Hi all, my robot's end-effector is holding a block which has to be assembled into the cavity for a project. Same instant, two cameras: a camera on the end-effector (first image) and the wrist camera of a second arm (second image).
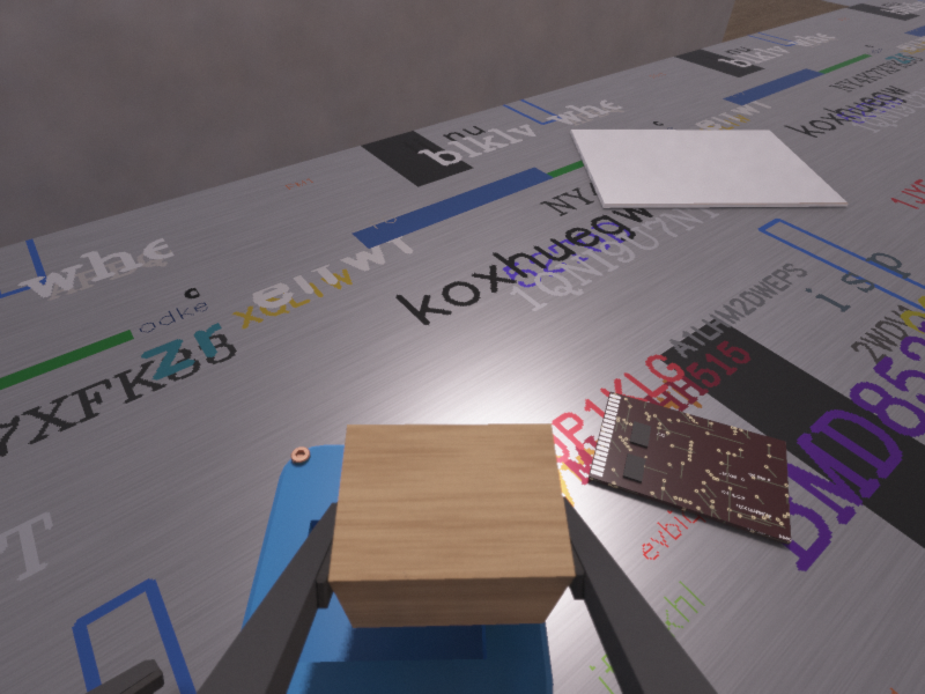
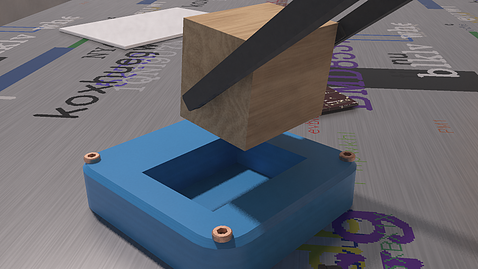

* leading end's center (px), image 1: (448, 554)
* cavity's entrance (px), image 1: (391, 583)
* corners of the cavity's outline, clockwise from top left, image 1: (310, 520), (480, 518), (486, 658), (283, 662)
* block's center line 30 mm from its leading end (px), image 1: (451, 501)
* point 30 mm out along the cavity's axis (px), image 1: (380, 523)
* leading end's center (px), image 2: (252, 115)
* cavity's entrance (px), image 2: (226, 165)
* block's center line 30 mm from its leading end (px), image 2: (262, 30)
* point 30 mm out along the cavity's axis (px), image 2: (225, 79)
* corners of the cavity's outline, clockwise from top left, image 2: (141, 172), (236, 130), (307, 158), (213, 211)
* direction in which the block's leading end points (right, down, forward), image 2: [-0.09, 0.88, 0.47]
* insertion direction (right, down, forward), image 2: [0.01, 0.91, 0.41]
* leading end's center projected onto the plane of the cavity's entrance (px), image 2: (252, 150)
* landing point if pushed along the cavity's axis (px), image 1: (448, 579)
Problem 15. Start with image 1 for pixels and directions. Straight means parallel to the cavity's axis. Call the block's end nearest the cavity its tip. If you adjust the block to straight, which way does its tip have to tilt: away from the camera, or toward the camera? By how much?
Toward the camera, 7 degrees
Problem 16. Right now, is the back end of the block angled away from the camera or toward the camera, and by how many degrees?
Toward the camera, 7 degrees
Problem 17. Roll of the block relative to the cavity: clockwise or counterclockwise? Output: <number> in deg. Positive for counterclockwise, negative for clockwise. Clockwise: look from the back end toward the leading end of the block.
+1
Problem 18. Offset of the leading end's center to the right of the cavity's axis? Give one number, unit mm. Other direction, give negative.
+13.9
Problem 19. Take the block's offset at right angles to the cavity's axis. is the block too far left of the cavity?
no
